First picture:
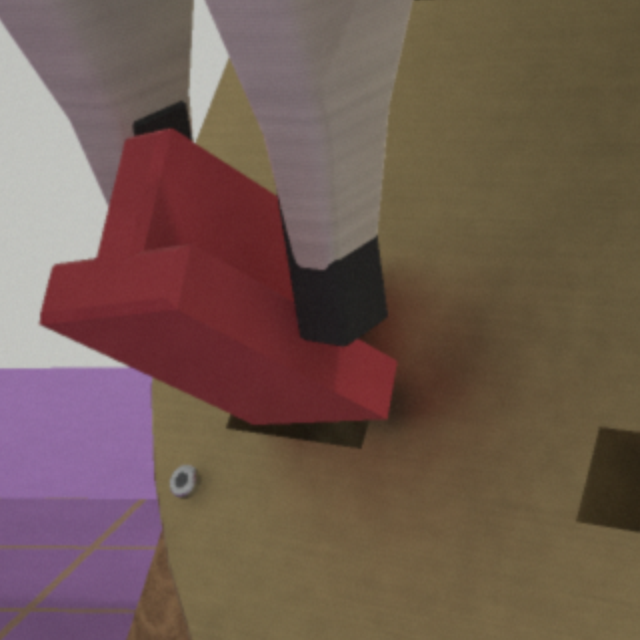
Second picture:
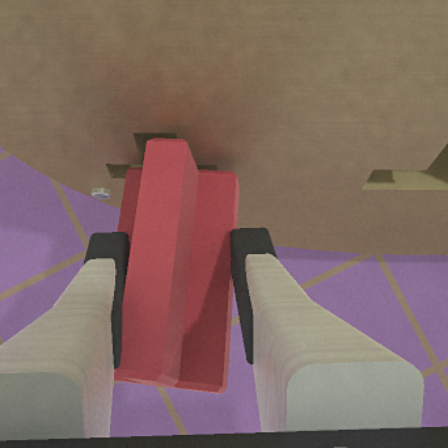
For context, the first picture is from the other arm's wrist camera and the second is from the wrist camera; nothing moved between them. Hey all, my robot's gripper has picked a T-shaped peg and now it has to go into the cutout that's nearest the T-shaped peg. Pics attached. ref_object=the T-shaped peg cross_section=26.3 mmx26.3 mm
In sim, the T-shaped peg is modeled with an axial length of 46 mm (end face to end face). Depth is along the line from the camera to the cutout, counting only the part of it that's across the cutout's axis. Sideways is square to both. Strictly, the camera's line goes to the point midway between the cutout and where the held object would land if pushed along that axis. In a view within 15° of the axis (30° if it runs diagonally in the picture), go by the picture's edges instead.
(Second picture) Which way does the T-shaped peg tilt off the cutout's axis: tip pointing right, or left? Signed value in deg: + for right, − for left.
4
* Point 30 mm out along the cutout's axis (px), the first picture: (195, 278)

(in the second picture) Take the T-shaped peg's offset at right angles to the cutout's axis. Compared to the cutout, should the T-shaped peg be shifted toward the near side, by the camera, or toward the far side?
Toward the far side, 2.5 mm.

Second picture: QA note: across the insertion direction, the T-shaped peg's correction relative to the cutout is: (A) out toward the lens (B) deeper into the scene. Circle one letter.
B
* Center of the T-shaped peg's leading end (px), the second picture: (178, 159)

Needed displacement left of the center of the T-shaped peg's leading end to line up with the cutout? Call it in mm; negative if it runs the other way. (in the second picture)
4.4
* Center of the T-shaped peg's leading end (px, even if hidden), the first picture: (338, 341)
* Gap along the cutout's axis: 1.4 mm
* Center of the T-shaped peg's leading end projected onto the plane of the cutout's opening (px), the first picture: (343, 345)

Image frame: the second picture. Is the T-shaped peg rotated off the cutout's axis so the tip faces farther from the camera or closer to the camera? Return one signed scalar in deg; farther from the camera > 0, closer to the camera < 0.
-2
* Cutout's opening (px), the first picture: (316, 355)
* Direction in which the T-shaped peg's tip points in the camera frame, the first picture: [0.60, 0.35, 0.72]
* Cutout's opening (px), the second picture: (159, 157)

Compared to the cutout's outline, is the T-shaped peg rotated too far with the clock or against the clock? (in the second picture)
against

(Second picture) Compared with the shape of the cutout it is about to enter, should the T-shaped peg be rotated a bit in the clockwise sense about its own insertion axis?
Yes
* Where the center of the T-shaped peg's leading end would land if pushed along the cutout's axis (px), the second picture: (178, 154)
